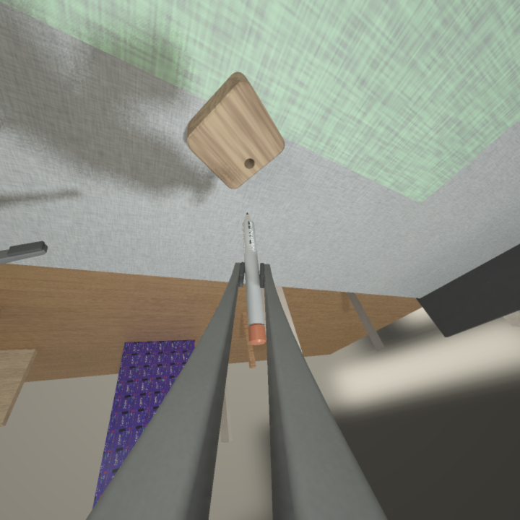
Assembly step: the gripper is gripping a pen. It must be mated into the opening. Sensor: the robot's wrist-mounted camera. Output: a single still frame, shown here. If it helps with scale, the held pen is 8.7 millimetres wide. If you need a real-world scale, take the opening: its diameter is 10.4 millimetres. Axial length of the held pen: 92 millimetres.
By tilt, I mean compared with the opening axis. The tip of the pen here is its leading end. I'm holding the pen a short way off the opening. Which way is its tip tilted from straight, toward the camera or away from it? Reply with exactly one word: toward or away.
toward
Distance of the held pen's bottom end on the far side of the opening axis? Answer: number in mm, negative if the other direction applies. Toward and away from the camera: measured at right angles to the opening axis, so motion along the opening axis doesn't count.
-8.8
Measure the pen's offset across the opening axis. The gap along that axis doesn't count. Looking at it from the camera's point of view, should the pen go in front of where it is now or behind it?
behind
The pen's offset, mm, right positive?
-14.1 mm
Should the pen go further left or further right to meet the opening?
right
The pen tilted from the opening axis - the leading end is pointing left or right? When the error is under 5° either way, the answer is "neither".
right
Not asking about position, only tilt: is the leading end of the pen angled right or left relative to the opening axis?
right
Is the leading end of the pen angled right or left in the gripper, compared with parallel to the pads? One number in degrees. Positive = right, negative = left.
-6
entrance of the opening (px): (249, 164)
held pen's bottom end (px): (247, 212)
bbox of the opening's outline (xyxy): [244, 158, 254, 169]
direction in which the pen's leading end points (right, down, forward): [-0.08, -0.84, 0.53]
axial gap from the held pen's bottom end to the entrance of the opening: 81.8 mm
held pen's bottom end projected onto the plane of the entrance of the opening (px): (233, 160)
